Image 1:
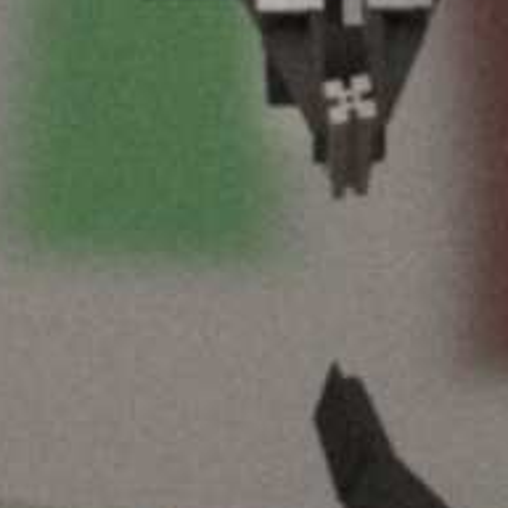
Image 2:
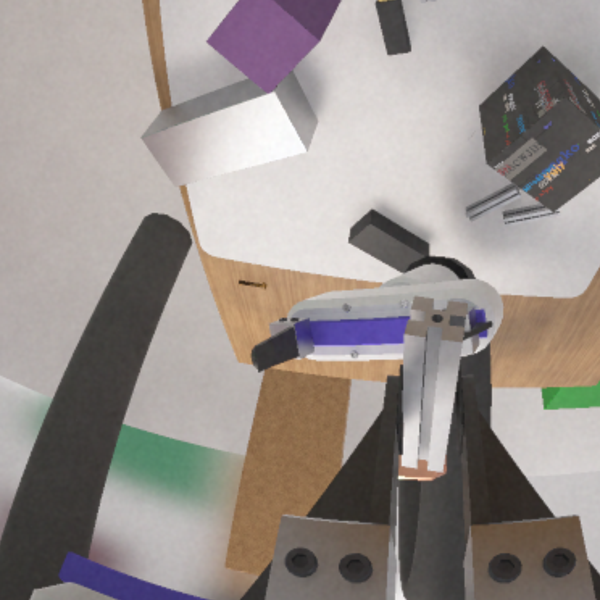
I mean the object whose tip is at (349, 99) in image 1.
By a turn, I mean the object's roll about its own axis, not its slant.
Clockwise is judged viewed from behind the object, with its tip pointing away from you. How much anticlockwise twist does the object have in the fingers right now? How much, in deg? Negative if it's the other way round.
-9
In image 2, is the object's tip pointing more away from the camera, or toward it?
Away
